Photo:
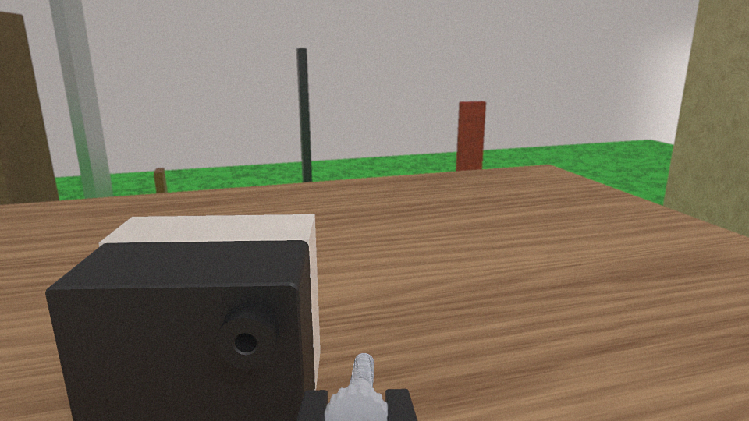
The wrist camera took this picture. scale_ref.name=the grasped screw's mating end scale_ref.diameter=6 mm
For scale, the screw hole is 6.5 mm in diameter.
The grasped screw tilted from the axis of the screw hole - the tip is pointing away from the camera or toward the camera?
Away

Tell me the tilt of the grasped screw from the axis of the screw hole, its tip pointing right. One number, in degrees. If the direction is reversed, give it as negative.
6.0

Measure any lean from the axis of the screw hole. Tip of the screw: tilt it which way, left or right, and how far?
6.0° to the left

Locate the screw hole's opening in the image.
(245, 344)

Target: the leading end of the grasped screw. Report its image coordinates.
(364, 362)

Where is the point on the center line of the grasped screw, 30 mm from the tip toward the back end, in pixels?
(358, 409)

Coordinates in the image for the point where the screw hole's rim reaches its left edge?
(234, 342)

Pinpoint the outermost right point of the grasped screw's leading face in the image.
(374, 364)

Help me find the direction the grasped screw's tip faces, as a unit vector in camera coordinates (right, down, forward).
[0.03, -0.06, 1.00]

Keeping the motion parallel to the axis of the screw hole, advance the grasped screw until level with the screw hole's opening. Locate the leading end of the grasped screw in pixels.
(363, 345)

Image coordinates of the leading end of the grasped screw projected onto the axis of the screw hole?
(239, 361)
